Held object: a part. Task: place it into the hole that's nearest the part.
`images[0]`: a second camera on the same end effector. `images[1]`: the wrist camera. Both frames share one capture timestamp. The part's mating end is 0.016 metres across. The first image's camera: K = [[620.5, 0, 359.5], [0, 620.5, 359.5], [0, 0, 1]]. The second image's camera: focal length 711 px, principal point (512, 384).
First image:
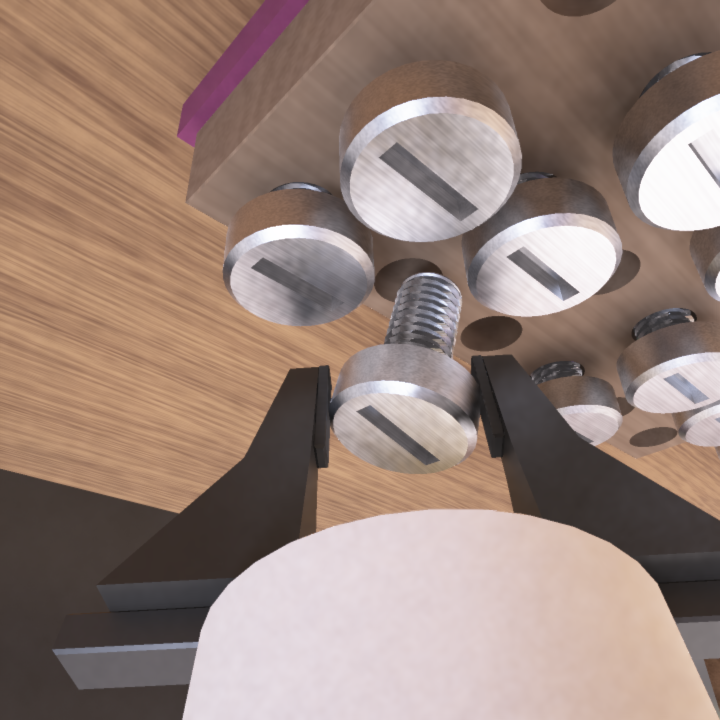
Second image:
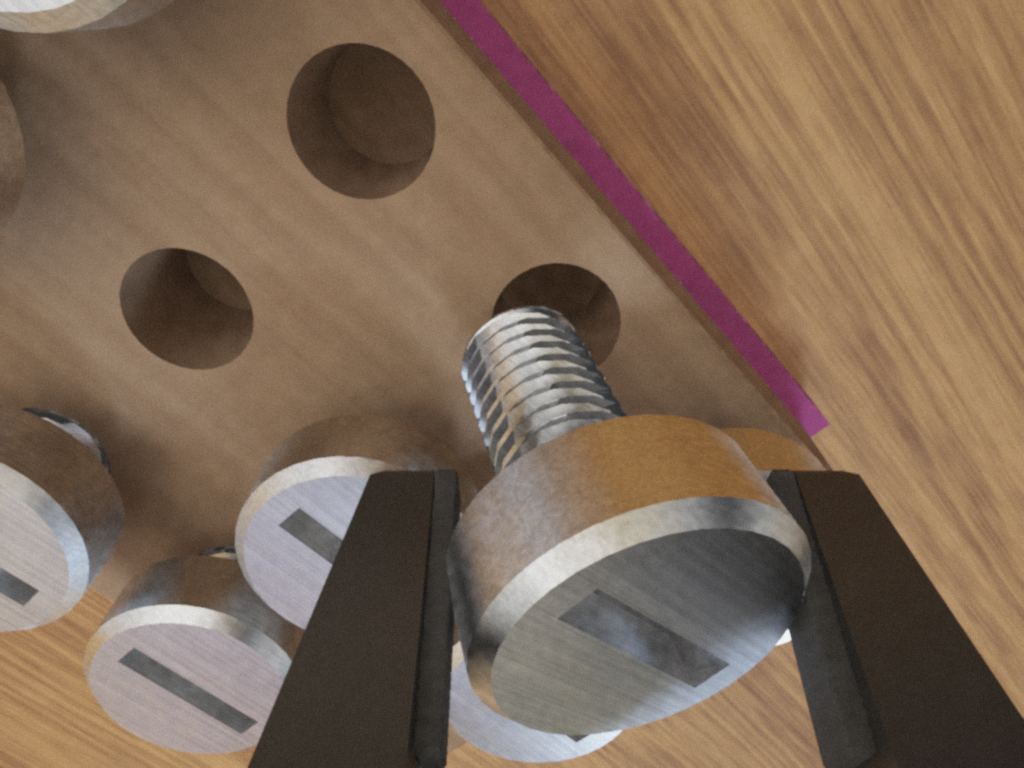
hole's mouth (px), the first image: (408, 281)
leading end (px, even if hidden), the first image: (430, 295)
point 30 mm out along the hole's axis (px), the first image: (419, 384)
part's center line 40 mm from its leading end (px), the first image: (401, 427)
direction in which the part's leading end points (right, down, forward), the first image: [0.22, -0.73, 0.64]
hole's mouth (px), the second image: (555, 325)
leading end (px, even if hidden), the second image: (520, 356)
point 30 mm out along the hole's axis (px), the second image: (572, 449)
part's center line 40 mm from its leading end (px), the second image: (641, 620)
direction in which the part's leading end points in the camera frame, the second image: [-0.25, -0.59, 0.77]
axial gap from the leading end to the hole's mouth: 6.1 mm
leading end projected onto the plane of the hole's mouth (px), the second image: (520, 336)
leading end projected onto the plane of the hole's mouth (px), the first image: (427, 276)
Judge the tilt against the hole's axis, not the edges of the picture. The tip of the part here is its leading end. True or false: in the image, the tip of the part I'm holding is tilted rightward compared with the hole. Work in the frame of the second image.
False
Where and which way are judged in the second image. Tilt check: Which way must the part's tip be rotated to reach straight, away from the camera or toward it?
The tip must be rotated 10° away from the camera.
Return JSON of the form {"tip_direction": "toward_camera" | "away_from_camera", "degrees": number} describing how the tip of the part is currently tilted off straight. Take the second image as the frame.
{"tip_direction": "toward_camera", "degrees": 10}
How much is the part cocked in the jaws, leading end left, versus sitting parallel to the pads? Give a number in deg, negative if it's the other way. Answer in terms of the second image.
14
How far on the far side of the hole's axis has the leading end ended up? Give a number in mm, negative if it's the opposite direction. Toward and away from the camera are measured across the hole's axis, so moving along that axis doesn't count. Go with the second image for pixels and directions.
1.3
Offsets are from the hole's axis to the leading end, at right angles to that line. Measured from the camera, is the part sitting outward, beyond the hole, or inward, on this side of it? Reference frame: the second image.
Outward
